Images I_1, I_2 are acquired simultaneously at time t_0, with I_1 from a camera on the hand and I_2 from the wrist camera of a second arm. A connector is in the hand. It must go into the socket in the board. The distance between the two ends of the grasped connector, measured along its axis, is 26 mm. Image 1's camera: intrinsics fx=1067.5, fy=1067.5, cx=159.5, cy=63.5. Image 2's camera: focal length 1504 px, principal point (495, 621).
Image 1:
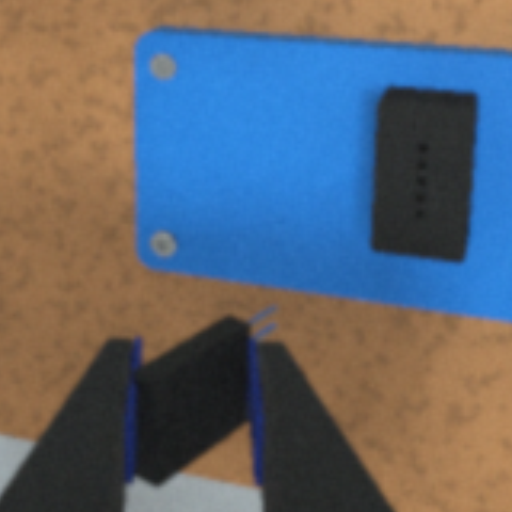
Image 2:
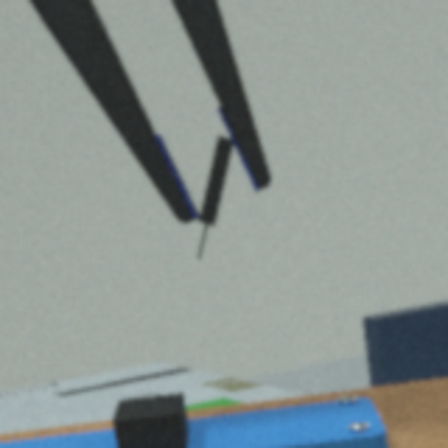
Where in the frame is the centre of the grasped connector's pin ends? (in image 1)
(275, 344)
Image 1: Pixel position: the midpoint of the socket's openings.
(421, 181)
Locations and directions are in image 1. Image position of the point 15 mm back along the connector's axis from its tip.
(202, 391)
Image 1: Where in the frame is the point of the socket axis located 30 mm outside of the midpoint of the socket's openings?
(393, 260)
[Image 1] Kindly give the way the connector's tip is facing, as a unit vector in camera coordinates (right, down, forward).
[0.66, -0.20, 0.72]
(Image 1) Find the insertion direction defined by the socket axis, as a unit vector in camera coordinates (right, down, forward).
[0.34, -0.22, 0.92]
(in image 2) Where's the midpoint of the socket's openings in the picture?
(149, 406)
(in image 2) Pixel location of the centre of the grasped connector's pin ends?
(199, 257)
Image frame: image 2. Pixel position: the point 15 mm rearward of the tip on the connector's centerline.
(214, 187)
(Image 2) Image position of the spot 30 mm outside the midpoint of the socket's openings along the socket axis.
(124, 262)
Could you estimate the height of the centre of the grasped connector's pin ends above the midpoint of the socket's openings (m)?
0.028
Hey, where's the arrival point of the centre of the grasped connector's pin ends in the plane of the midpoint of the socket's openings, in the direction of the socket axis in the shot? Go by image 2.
(219, 385)
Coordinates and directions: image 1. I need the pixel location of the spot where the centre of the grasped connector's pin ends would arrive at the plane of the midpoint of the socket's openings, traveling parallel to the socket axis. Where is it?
(318, 260)
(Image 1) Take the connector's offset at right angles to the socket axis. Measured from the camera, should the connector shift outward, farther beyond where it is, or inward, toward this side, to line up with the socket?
Inward
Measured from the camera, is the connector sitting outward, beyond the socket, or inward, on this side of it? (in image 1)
Outward
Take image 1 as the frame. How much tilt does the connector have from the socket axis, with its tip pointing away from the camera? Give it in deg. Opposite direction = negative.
-9
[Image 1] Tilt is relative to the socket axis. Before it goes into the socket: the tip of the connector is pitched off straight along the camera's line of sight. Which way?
Toward the lens
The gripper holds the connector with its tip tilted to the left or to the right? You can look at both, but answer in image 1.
The tip is tilted to the right.
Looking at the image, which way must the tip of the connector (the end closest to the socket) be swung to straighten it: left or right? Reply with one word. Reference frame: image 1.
left
